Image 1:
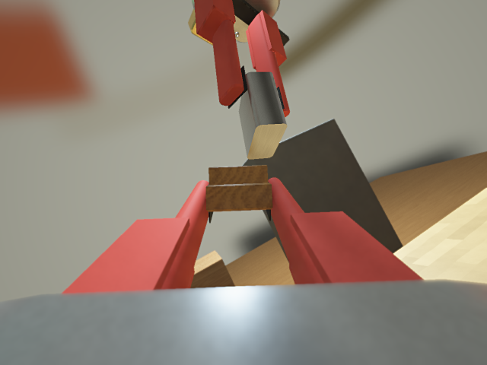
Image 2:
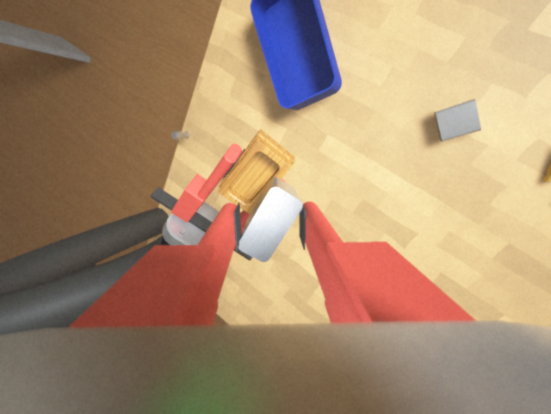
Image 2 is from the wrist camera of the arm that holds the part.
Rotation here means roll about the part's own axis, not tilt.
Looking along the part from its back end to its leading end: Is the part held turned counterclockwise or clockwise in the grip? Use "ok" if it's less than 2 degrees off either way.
Clockwise
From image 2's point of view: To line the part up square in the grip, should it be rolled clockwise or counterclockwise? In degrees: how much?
32 degrees counterclockwise
